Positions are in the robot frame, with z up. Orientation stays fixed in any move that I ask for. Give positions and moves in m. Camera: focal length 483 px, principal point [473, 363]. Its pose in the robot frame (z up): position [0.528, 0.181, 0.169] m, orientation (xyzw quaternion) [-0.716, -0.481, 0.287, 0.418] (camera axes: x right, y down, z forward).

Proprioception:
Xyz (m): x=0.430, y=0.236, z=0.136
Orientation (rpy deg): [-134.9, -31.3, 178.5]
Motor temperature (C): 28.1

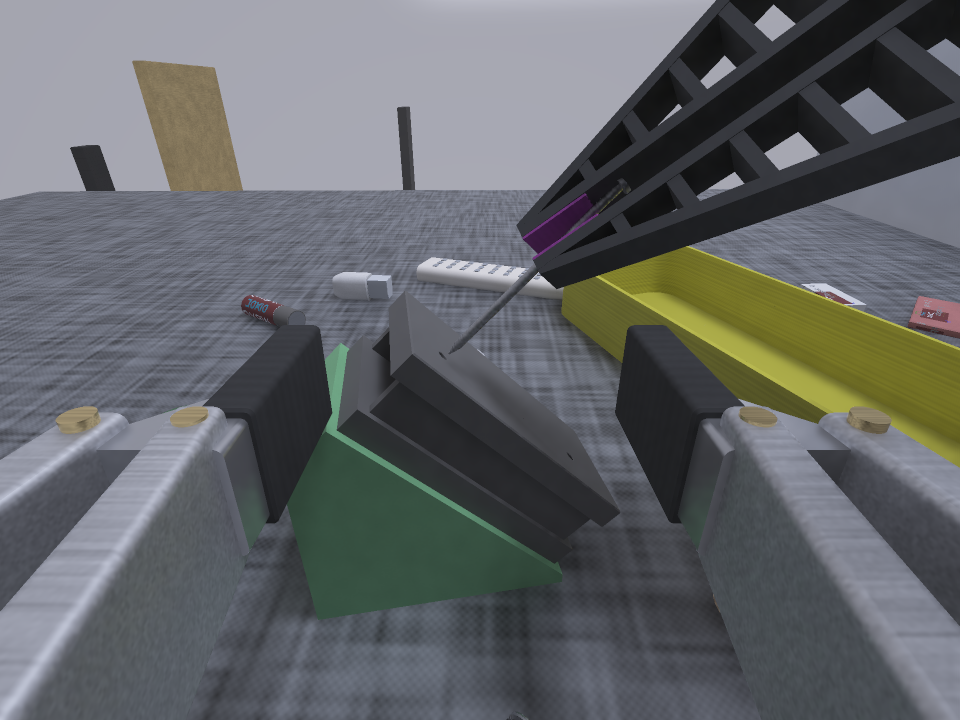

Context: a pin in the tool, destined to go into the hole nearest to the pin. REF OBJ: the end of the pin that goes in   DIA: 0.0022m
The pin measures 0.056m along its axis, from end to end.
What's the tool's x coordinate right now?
0.430
